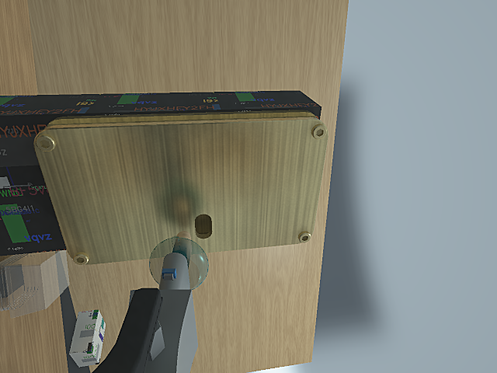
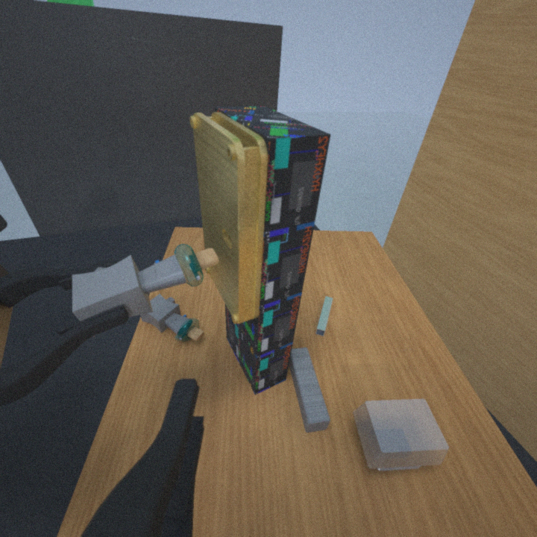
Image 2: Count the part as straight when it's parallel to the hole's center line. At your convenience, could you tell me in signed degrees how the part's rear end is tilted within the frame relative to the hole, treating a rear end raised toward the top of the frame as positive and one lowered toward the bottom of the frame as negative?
-7.2°

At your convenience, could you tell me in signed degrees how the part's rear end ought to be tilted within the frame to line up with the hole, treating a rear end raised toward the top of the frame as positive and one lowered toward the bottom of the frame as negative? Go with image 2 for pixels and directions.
+7.2°

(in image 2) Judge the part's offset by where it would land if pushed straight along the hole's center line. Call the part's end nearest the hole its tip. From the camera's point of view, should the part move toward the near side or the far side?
Toward the near side.

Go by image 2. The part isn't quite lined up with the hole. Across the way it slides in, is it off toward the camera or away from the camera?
away

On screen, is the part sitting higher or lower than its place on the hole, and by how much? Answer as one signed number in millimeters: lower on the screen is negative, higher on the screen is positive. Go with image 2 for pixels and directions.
-8.1 mm

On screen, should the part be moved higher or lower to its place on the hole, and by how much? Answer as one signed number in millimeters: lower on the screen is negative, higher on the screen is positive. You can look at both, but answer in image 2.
+8.1 mm

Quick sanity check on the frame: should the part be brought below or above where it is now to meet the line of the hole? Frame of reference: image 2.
Above

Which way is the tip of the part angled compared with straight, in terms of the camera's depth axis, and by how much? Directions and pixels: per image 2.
Toward the camera, 5.3°

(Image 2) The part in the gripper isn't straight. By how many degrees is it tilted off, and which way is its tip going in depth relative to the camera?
5.3°, tip toward the camera
